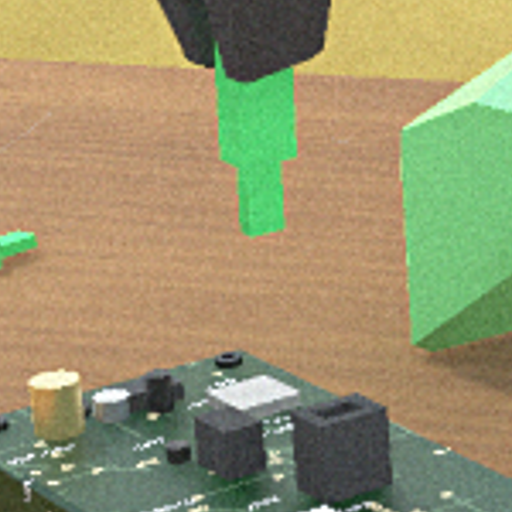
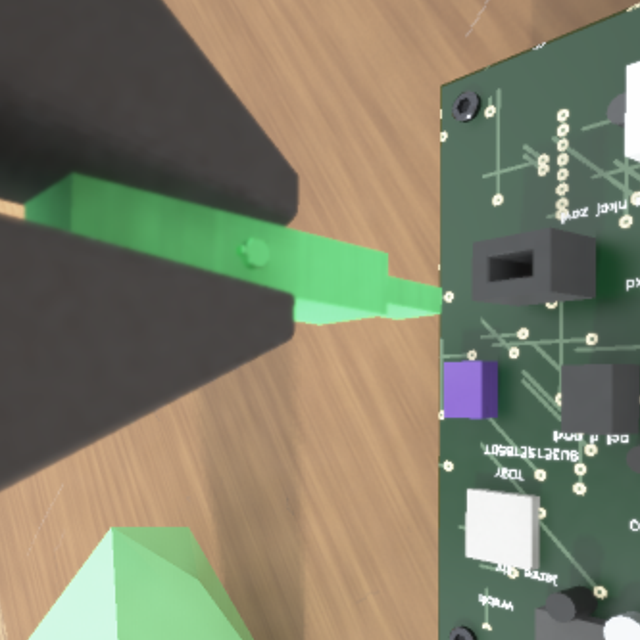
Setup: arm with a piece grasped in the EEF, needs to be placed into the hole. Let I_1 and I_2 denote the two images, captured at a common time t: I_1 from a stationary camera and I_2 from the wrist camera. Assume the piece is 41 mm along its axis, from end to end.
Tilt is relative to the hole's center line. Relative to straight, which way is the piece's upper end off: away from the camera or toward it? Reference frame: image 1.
Its upper end is off toward the camera.
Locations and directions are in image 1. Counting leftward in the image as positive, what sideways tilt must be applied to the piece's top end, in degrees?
2°
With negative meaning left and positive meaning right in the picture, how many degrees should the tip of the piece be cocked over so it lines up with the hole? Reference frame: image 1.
2°
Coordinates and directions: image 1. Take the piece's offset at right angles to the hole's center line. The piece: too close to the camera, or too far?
Too far
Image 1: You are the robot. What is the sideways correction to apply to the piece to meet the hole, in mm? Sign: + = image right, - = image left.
+8.0 mm
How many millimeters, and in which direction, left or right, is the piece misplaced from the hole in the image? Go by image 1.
8.0 mm, left
